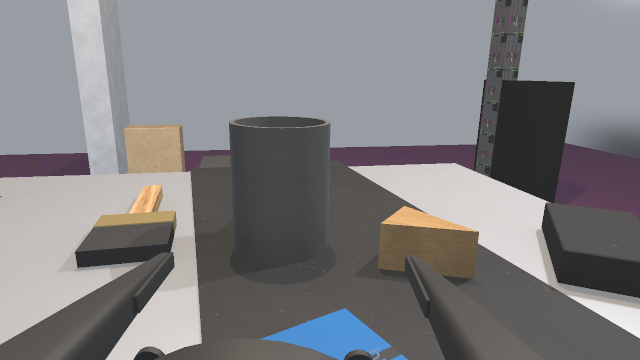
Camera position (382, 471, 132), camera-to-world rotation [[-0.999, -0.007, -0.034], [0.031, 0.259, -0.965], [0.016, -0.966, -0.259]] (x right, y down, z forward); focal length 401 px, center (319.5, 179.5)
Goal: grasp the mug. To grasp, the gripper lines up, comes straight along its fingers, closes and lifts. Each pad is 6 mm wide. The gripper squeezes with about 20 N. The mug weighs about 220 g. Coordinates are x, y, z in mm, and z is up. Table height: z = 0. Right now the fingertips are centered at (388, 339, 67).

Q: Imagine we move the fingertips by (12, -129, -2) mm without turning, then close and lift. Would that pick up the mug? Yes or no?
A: No

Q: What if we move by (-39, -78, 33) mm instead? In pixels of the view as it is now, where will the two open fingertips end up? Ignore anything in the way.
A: (291, 136) and (448, 139)

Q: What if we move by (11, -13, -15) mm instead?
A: (158, 279) and (366, 282)

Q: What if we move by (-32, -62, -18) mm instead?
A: (277, 237) and (435, 240)

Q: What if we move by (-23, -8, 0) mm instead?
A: (241, 249) and (459, 252)

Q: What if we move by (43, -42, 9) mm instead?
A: (107, 199) and (290, 202)

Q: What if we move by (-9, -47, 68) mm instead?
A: (218, 64) and (411, 67)

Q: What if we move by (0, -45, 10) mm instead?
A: (203, 195) and (383, 198)

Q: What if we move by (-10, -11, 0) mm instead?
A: (210, 246) and (424, 249)
